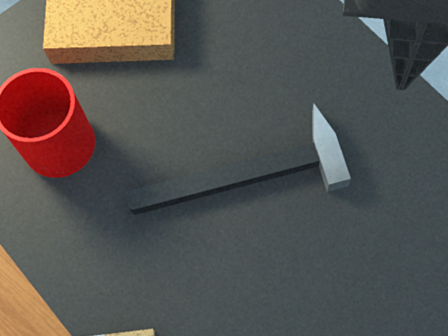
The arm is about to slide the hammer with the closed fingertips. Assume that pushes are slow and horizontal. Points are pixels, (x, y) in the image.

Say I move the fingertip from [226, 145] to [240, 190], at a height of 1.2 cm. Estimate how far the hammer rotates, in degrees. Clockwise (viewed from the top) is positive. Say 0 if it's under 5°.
-22
